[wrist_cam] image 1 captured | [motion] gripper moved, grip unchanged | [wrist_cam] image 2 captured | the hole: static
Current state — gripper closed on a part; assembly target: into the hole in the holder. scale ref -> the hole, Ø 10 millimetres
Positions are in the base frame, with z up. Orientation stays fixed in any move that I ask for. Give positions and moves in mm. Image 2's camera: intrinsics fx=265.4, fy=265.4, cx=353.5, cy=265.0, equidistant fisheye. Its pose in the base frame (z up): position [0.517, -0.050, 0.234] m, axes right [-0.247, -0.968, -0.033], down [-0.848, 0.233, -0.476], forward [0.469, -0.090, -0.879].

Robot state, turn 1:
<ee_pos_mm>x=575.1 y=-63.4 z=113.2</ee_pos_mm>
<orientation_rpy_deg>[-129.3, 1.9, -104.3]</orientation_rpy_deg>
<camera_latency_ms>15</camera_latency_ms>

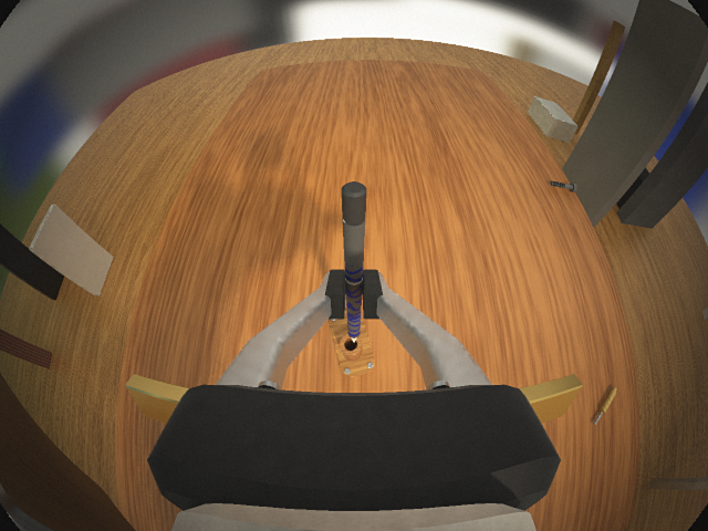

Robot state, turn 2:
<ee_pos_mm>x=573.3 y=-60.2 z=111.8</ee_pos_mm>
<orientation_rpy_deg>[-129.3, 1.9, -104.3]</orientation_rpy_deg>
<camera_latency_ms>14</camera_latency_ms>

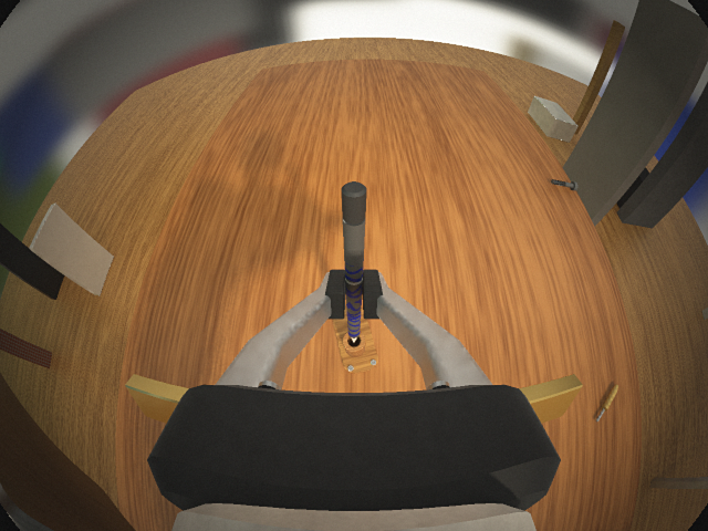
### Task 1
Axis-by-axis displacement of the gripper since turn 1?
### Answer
x=-1.8 y=3.2 z=-1.4

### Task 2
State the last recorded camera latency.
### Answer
14 ms
